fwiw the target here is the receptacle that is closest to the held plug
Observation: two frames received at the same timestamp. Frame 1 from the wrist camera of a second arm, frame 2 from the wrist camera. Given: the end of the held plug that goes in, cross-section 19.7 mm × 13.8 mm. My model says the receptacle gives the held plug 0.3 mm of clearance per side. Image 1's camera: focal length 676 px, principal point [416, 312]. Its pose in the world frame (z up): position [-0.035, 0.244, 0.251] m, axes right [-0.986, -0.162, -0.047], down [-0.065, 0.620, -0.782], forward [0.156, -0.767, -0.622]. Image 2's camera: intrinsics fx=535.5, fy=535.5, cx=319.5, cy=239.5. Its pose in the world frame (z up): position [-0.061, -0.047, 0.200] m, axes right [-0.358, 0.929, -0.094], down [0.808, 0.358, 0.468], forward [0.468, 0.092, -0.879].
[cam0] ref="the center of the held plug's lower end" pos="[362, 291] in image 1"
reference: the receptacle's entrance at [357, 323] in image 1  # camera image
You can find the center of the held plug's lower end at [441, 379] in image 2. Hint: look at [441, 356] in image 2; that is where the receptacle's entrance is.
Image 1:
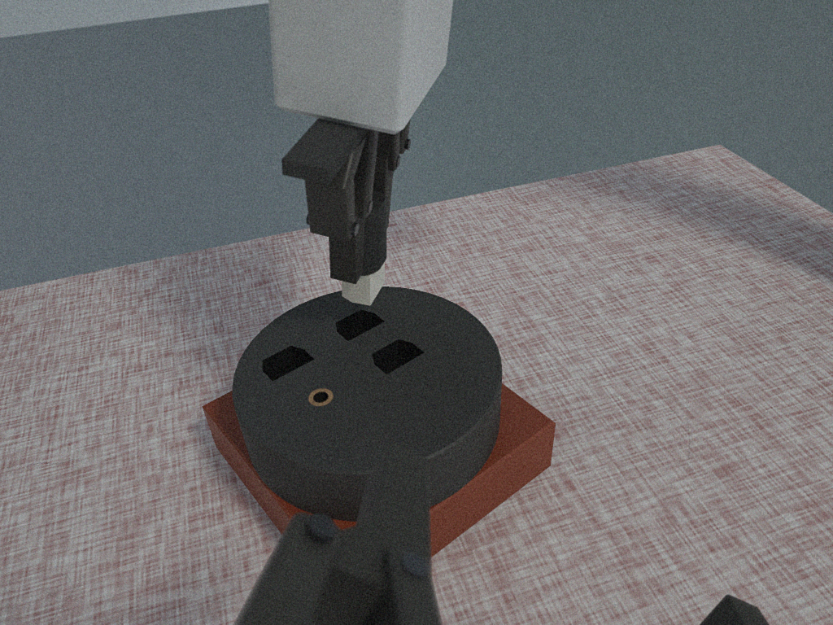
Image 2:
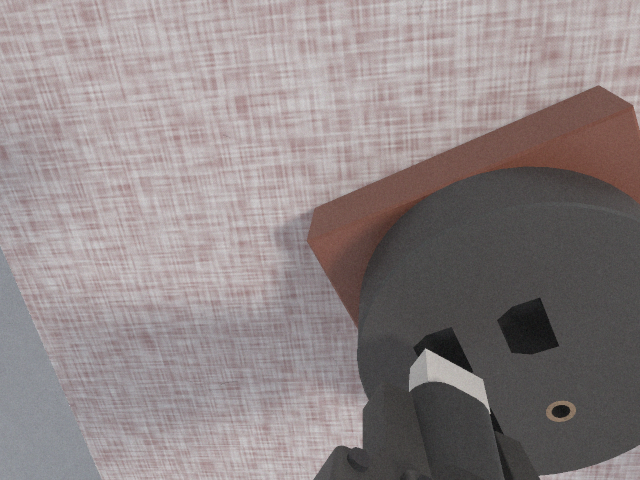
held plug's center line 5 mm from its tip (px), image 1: [362, 281]
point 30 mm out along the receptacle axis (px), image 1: [350, 268]
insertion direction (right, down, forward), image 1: [0.05, 0.78, 0.62]
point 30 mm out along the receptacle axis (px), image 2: [453, 427]
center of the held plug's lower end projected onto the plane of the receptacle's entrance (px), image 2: [436, 345]
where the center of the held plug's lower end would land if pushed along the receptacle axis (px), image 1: [366, 318]
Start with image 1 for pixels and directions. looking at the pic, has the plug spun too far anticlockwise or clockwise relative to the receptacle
anticlockwise
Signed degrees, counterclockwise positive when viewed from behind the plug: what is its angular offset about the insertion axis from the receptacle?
+35.1
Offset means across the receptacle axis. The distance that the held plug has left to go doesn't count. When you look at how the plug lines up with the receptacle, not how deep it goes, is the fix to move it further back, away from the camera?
No
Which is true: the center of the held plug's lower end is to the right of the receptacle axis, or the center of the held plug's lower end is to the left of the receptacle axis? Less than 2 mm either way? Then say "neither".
right
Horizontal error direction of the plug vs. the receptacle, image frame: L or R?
R
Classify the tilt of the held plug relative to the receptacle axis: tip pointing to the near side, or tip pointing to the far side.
near side
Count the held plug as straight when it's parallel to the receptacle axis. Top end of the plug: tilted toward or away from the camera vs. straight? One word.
away
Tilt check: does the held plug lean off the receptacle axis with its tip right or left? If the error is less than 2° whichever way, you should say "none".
left
